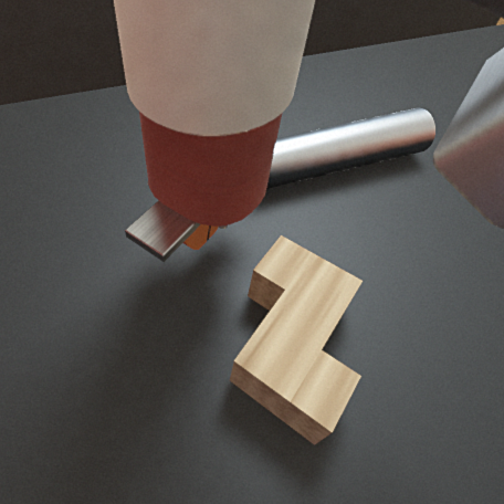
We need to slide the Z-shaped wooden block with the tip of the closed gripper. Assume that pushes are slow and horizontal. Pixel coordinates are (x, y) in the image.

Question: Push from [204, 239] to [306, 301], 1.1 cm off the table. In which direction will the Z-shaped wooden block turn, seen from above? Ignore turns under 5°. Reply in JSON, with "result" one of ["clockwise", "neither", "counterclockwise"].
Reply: {"result": "clockwise"}

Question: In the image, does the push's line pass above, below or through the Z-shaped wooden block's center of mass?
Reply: Above it

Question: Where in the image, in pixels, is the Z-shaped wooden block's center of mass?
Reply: [296, 330]

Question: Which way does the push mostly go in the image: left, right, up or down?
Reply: right
